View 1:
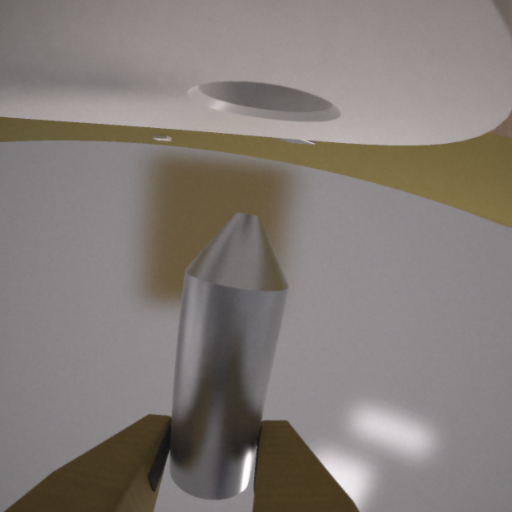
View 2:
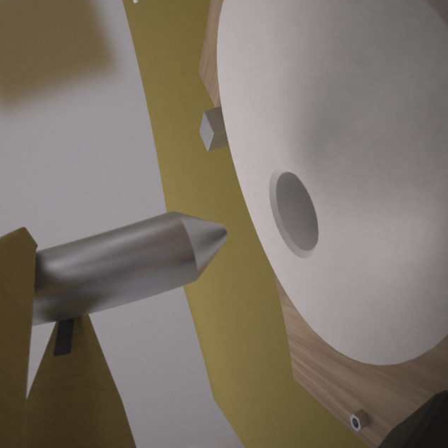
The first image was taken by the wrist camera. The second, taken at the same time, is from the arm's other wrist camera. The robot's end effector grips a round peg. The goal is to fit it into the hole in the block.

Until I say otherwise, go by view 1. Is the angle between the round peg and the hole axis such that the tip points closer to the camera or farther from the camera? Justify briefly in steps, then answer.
If it were straight, the round peg would be seen about 95° from end-on
It's seen about 90° from end-on
Its tail end leans 95 - 90 = 5° closer to the camera, so its tip points farther from the camera
So: farther

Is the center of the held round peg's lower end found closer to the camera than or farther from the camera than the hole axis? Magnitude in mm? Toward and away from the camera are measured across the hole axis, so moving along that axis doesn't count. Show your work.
View 1: tip at (248, 214), hole at (264, 104)
View 2: tip at (223, 231), hole at (291, 213)
Let g be the gap along the axis, d the offset away from view 1's camera, and s the offset to the right in view 1
s ≈ 0.1 mm
In view 1 it looks 24.7 mm out along the axis: 0.97 g + 0.23 d = 24.7
In view 2 it looks -2.6 mm across the axis (down is positive): -0.7 d + 0.72 s = -2.6
Solving: g = 24.6 mm, d = 3.8 mm
So: farther, 3.8 mm

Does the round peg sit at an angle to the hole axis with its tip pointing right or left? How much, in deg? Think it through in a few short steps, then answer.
Tip at (248, 214)
50 mm back along its center line: (217, 408)
If it were straight, that would be at (227, 400)
The difference has a component of 8.9 px left
At about 3.69 px/mm, that's 8.9 / 3.69 = 2.4 mm
Its tail end leans asin(2.4 / 50) = 3° that way, so its tip points right
So: right, 3 degrees

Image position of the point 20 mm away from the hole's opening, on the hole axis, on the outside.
(250, 195)

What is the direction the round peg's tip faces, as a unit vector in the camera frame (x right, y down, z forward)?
[0.18, -0.95, -0.25]

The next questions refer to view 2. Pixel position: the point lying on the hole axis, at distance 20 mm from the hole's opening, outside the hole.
(240, 233)

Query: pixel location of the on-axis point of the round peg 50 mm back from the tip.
(77, 278)

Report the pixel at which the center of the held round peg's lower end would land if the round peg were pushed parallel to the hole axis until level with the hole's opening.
(285, 208)

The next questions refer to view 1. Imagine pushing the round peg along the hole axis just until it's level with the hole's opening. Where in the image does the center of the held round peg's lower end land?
(263, 108)
